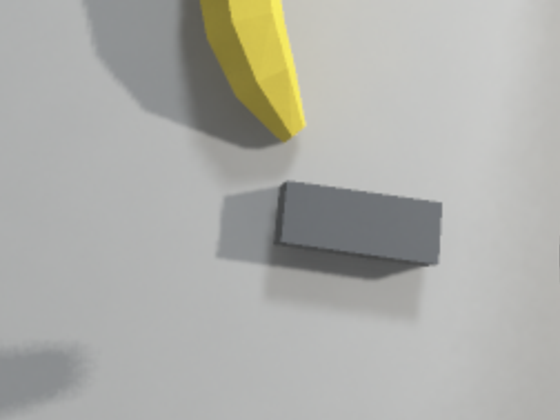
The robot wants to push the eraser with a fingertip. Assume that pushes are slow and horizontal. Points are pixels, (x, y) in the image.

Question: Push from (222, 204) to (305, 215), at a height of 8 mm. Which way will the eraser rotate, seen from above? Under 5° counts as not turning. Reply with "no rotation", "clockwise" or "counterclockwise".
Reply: no rotation
